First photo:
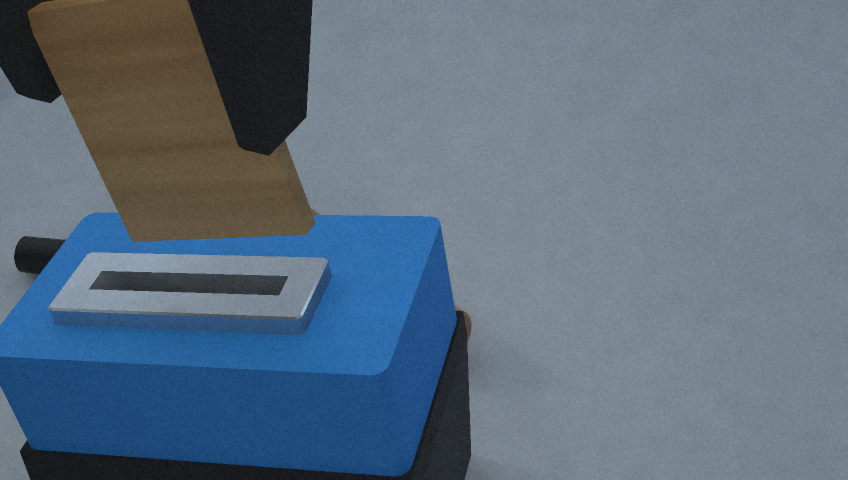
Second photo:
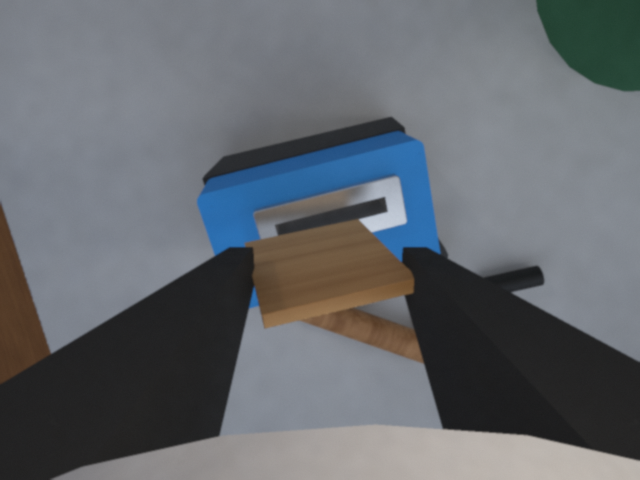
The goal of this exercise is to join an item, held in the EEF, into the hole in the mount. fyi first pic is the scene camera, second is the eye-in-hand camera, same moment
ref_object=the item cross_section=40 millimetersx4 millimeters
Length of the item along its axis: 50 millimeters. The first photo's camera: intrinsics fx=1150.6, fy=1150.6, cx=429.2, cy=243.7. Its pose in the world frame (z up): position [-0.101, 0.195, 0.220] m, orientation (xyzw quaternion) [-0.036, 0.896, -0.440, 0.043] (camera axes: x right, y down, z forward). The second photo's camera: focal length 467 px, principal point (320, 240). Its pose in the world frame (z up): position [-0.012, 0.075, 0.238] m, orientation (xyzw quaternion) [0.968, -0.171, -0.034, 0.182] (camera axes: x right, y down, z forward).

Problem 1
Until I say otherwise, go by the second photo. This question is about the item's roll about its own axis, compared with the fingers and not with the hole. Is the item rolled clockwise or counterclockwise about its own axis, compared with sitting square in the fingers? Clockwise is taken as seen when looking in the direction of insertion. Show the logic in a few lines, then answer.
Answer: Across its leading end, its midline runs from (245, 247) to (358, 224)
Square in the fingers, that would run from (244, 240) to (358, 231)
So it's rolled about 8° counterclockwise
=> counterclockwise
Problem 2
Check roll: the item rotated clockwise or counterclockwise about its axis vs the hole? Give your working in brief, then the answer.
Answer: Across its leading end, its midline runs from (245, 247) to (358, 224)
Matched to the hole, that would run from (246, 253) to (357, 219)
So it's rolled about 6° clockwise
=> clockwise
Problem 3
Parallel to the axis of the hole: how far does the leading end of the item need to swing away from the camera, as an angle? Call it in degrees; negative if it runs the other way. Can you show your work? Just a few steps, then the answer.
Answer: Leading end at (303, 235)
30 mm back along its center line: (324, 271)
If it were straight, that would be at (309, 271)
The difference has a component of 4.6 px away from the camera
At about 3.22 px/mm, that's 4.6 / 3.22 = 1.4 mm
Its back end leans asin(1.4 / 30) = 3° that way, so its leading end points toward the camera
=> 3
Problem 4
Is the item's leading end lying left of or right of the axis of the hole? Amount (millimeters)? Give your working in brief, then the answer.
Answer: Leading end at (303, 235), hole at (331, 218)
Gap along the axis ≈ 13.4 mm
Pushed straight in, it lands at (300, 223)
Its miss has a component of 31.1 px left
Scale that way ≈ 2.7 px/mm
Offset = 31.1 / 2.7 = 11.5 mm
=> 11.5 mm left
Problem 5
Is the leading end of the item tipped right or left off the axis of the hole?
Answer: left
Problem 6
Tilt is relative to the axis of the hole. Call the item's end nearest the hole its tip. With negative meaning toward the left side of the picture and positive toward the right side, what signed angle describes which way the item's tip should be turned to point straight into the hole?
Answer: +7°
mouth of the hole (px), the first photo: (187, 282)
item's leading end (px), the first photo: (221, 233)
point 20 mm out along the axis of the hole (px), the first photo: (159, 201)
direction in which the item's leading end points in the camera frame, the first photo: [0.26, 0.82, 0.51]
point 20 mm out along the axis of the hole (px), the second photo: (339, 236)
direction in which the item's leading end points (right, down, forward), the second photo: [-0.23, -0.34, 0.91]
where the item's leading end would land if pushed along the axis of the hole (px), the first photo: (238, 287)
